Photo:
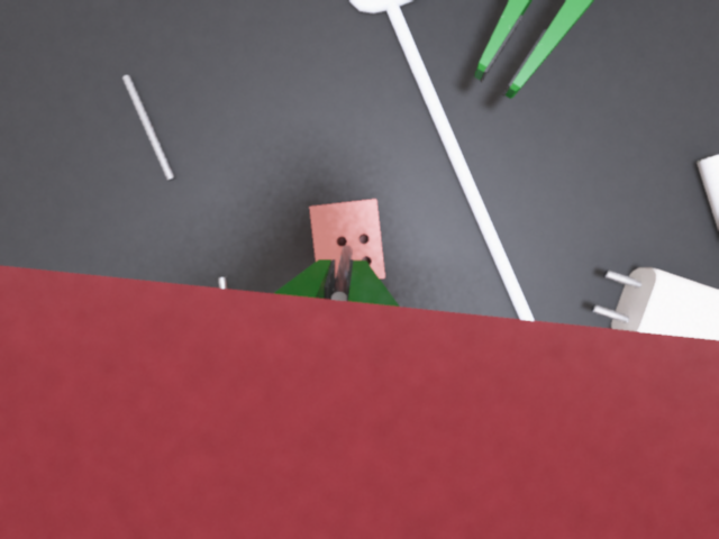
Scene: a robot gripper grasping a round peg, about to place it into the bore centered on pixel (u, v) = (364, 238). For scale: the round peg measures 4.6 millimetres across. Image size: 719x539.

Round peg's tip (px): x=347, y=250
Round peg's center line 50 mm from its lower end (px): x=341, y=289
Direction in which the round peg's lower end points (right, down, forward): [0.01, -0.28, 0.96]
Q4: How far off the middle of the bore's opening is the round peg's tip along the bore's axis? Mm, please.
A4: Unclear from nearly end-on: about 9 to 30 mm. A look from the side would help.
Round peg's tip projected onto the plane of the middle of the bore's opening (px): x=348, y=251
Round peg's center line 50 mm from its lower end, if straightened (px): x=341, y=248
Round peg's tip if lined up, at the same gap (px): x=364, y=237
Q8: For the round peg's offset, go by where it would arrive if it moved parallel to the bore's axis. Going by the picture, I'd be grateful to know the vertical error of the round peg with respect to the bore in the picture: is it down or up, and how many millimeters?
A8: Down, 6 mm
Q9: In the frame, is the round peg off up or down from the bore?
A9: down
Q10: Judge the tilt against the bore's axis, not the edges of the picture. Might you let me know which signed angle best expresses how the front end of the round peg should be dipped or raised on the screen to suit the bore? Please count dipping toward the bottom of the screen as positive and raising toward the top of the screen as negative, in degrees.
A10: +14°
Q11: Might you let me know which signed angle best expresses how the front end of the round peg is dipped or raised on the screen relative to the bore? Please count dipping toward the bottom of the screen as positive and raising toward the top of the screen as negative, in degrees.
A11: -14°
